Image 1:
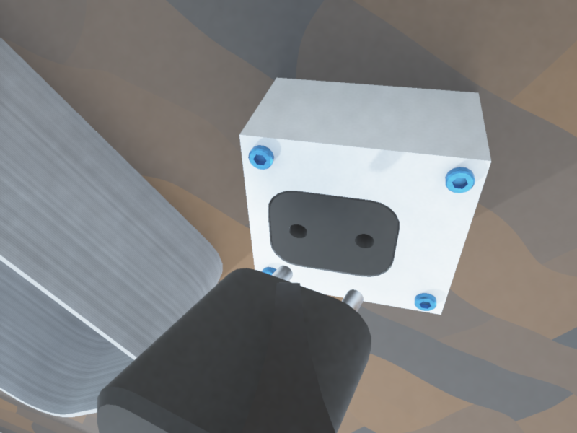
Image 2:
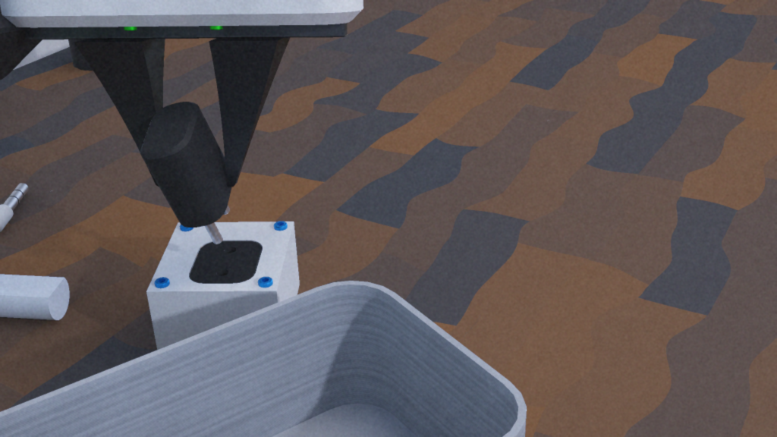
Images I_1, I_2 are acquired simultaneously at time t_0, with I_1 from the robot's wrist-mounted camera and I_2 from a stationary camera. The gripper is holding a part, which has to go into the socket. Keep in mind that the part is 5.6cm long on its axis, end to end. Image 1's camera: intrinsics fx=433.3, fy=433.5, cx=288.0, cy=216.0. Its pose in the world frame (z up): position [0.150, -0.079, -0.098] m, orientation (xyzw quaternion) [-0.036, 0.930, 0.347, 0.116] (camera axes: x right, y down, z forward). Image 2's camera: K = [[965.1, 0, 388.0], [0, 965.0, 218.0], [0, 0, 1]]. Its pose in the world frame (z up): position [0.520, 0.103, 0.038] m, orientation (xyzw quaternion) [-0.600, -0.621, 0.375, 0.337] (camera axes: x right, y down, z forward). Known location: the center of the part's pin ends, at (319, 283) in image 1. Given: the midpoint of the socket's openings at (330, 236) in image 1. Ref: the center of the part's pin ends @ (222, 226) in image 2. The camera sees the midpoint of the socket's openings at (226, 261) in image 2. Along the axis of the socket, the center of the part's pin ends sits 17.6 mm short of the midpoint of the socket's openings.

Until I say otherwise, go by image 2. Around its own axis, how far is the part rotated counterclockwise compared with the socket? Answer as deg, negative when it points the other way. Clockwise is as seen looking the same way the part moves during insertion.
-2
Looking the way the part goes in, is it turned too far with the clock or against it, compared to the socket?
With it
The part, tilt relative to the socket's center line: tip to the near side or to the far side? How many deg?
Far side, 8°
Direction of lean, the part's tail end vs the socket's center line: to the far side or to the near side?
Near side
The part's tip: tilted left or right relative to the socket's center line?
Right
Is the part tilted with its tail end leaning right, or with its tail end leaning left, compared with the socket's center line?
Left
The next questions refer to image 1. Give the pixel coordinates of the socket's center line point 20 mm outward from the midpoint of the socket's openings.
(317, 290)
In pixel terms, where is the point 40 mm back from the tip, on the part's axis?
(235, 399)
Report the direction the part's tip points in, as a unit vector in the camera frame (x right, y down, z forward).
[0.43, -0.39, 0.81]
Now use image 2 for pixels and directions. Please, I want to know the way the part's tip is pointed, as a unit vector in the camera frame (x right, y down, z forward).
[0.28, 0.72, 0.63]
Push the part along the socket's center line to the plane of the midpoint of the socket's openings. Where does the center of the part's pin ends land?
(226, 260)
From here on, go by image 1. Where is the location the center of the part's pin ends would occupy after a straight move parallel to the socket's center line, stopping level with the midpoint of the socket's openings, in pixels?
(331, 236)
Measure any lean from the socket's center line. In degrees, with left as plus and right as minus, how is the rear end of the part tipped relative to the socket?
+14°
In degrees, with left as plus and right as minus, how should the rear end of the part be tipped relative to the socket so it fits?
-14°
